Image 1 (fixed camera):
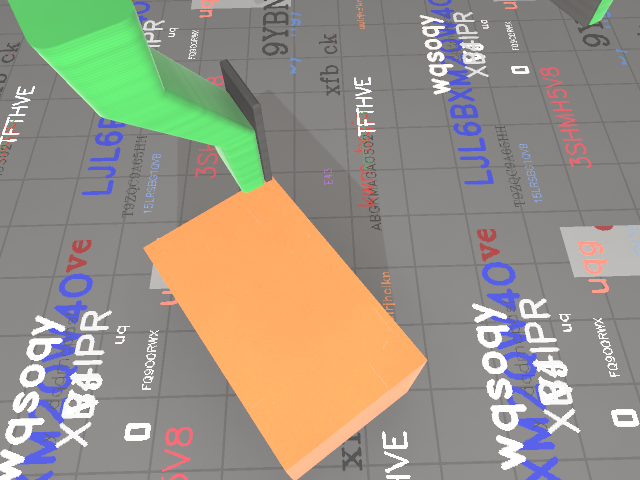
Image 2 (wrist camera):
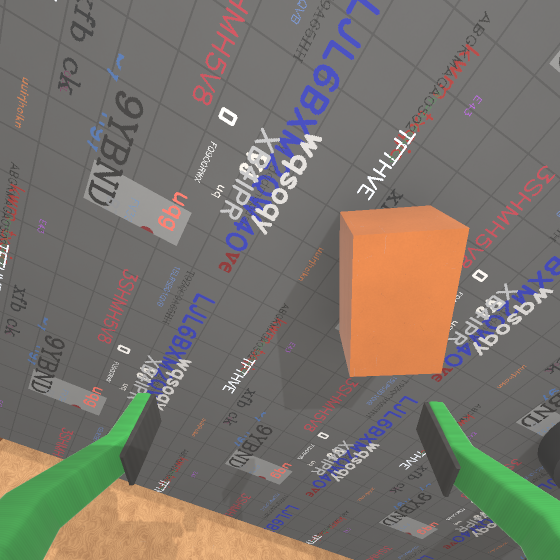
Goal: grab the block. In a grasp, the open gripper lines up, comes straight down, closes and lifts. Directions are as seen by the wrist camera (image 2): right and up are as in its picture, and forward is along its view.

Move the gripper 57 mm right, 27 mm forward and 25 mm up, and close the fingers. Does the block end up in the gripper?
No

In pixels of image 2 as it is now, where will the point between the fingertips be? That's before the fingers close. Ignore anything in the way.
(413, 329)
